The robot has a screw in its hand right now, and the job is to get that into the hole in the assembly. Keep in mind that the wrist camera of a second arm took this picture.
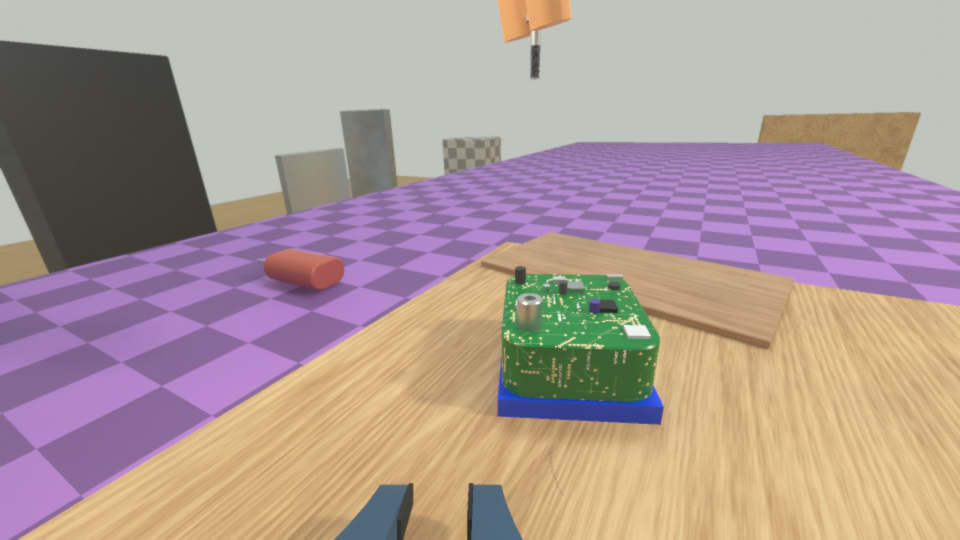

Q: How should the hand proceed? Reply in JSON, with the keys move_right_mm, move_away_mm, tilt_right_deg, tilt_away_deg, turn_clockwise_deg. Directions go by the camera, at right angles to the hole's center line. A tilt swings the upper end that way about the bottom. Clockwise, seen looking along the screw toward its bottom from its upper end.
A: {"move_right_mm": -0.2, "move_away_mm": -0.1, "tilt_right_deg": 0, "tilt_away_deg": 0, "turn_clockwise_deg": 0}
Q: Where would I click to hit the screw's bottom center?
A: (534, 78)
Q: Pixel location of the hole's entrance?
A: (529, 298)
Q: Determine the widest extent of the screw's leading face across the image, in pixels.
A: 10
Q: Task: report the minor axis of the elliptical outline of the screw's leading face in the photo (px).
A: 1
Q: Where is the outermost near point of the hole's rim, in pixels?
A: (529, 300)
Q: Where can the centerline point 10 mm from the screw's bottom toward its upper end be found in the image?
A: (535, 39)
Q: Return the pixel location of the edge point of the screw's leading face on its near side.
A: (534, 78)
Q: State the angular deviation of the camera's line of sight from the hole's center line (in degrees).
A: 64
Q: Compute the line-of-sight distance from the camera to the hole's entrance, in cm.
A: 14.2 cm
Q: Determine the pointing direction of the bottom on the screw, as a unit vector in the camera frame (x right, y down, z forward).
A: [0.02, 0.93, 0.36]
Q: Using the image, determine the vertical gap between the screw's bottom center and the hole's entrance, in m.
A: 0.0706
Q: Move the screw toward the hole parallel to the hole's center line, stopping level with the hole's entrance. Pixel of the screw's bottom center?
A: (530, 298)
